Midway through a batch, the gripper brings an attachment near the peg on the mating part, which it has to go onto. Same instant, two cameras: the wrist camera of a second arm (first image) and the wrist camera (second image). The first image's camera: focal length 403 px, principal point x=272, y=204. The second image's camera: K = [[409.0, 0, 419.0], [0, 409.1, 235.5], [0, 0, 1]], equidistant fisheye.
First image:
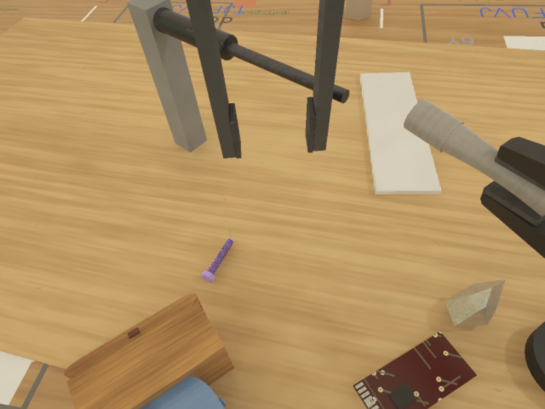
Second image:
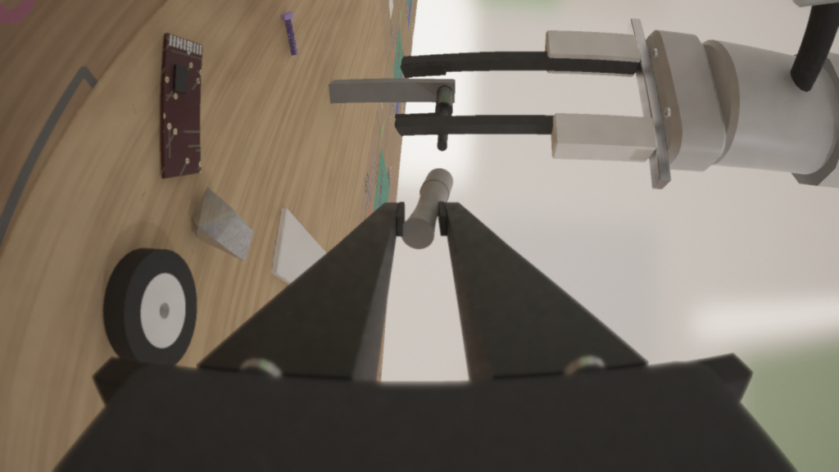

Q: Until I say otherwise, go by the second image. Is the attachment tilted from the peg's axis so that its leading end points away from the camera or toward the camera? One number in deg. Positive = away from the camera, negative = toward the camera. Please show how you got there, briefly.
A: Leading end at x=439, y=180
50 mm back along its center line: x=418, y=230
If it were straight, that would be at x=435, y=247
The difference has a component of 14.6 px toward the camera
At about 2.56 px/mm, that's 14.6 / 2.56 = 5.7 mm
Its rear end leans asin(5.7 / 50) = 7° that way, so its leading end points away from the camera
Final answer: 7
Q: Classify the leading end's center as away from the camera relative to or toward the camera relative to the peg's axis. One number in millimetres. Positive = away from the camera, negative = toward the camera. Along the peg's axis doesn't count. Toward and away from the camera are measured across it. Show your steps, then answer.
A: The second image: leading end at x=439, y=180, peg at x=442, y=146
The first image: leading end at x=414, y=113, peg at x=345, y=96
Let g be the gap along the axis, d the offset away from the second image's camera, and s the offset to the right in the second image
s ≈ -0.3 mm
In the second image it looks 14.9 mm out along the axis: 0.36 g + 0.93 d = 14.9
In the first image it looks 24.9 mm out along the axis: 0.9 g + 0.33 d - 0.27 s = 24.9
Solving: g = 25.3 mm, d = 6.2 mm
Final answer: 6.2
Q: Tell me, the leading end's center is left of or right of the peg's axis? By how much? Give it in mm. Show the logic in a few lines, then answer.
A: Leading end at x=439, y=180, peg at x=442, y=146
Gap along the axis ≈ 25.2 mm
Pushed straight on, it lands at x=441, y=158
Its miss has a component of 0.5 px left
Scale that way ≈ 2.07 px/mm
Offset = 0.5 / 2.07 = 0.2 mm
Final answer: 0.2 mm left
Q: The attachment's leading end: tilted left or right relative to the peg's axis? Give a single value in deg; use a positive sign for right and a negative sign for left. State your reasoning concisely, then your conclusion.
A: Leading end at x=439, y=180
50 mm back along its center line: x=418, y=230
If it were straight, that would be at x=435, y=247
The difference has a component of 17.9 px left
At about 3.08 px/mm, that's 17.9 / 3.08 = 5.8 mm
Its rear end leans asin(5.8 / 50) = 7° that way, so its leading end points right
Final answer: 7
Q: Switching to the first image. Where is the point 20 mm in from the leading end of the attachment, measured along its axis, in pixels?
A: x=462, y=144
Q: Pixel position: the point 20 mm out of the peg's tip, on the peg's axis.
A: x=392, y=116
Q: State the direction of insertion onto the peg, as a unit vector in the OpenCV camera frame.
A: [-0.75, -0.47, 0.46]
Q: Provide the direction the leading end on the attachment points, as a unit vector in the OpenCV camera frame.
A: [-0.67, -0.61, 0.42]
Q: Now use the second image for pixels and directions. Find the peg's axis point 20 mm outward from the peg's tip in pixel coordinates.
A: x=441, y=162
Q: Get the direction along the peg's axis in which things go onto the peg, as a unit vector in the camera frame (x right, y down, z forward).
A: [0.07, -0.55, 0.83]
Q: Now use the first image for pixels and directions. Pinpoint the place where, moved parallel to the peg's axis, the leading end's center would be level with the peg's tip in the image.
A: x=354, y=89
